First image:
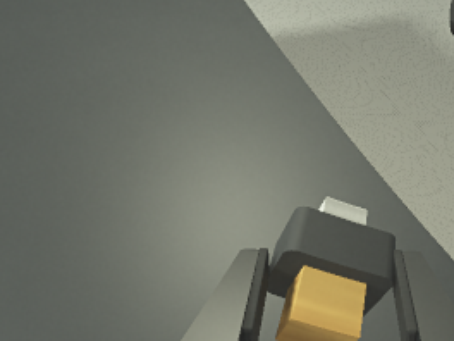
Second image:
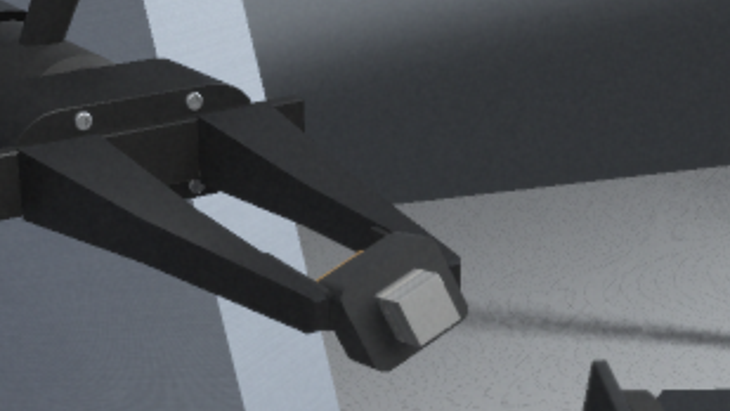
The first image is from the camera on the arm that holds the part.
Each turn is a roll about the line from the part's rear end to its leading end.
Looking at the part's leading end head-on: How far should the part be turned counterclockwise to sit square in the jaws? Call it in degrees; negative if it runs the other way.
-20
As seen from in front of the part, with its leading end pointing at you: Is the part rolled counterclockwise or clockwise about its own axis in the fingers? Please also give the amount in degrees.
20° counterclockwise
